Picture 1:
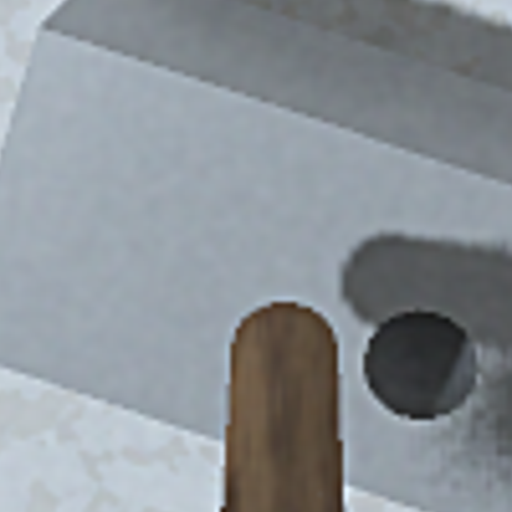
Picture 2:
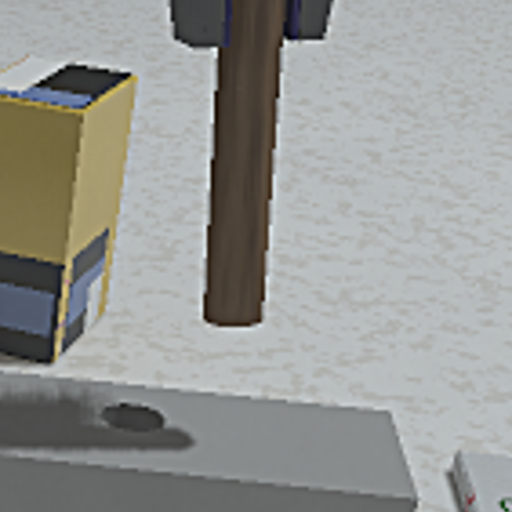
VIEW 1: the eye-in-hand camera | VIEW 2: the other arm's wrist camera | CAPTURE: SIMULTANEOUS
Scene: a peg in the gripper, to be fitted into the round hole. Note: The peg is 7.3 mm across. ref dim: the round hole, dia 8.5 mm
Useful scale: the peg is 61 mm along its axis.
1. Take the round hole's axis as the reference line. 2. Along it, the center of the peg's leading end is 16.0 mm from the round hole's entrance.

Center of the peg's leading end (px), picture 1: (284, 351)
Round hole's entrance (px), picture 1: (420, 365)
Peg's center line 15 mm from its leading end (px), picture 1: (283, 442)
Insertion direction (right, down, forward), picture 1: [0.13, -0.20, 0.97]
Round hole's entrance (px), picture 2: (133, 417)
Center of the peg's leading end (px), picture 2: (232, 318)
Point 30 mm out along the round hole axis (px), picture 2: (167, 193)
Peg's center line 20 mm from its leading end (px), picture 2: (242, 155)
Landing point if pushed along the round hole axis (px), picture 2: (211, 434)
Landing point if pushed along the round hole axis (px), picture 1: (303, 286)

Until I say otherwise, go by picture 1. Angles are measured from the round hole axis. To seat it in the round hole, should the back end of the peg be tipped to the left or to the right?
left

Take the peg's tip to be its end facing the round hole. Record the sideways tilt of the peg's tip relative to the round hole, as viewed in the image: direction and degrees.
Left, 6°

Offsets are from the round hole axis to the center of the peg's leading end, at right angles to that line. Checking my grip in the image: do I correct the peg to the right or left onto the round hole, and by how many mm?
Right, 10 mm

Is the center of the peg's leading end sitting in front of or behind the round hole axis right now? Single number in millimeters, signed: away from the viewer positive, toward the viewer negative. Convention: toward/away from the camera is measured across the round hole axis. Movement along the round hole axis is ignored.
-4

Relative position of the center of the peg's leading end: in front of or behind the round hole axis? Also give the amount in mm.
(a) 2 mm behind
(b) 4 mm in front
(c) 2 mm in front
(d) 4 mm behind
b

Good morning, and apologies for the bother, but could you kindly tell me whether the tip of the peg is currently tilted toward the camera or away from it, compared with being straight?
Toward

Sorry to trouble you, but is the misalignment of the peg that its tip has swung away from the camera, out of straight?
No

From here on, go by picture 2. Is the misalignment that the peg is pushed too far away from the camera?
No
